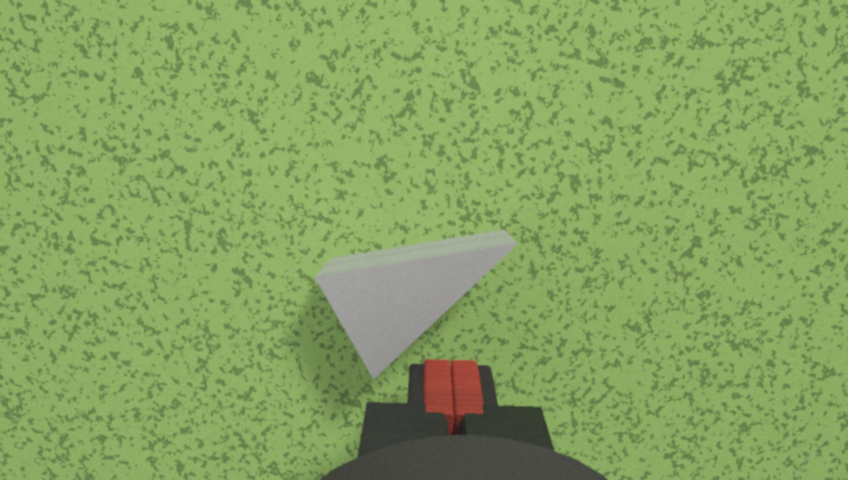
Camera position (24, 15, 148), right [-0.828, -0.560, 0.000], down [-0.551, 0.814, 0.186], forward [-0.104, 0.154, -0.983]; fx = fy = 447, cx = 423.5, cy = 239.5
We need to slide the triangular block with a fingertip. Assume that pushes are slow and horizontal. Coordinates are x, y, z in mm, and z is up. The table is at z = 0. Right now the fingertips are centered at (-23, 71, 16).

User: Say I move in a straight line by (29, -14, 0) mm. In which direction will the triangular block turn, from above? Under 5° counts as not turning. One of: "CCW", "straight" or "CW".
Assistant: CW

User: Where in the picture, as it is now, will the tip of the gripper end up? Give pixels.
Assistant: (398, 305)

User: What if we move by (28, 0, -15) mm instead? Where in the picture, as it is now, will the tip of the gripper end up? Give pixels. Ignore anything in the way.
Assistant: (381, 325)

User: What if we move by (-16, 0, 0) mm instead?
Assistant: (488, 414)
